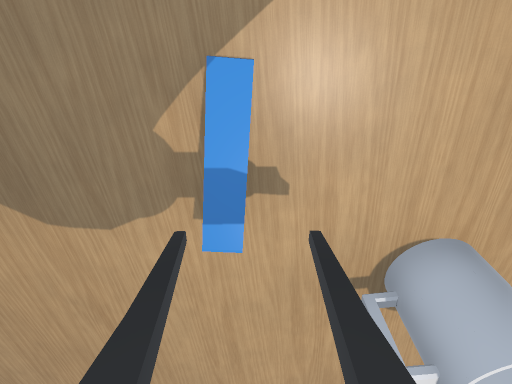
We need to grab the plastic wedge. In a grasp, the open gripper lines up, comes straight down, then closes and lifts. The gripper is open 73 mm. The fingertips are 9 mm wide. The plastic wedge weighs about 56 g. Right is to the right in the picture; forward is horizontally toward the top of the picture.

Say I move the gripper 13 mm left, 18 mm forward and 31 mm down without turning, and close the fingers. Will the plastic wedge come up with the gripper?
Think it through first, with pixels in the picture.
Open fingertips: (172, 183) and (284, 183)
Their height above the table: 18 mm
Way in: clear.
The fingers overlap it by 8 mm from their tips.
Width at the pads: 27 mm
Once gripped, the pads press on it head-on.
Weight: about 56 g
Center of mass: (226, 180), 2 mm horizontally from the middle of where it's gripped
The pads can hold that.
Answer: Yes.

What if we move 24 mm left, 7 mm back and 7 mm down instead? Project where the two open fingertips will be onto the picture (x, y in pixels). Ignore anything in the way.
(150, 238) and (267, 237)

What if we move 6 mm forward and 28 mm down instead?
(192, 201) and (302, 201)

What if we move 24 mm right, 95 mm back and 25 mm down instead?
(234, 306) and (321, 305)
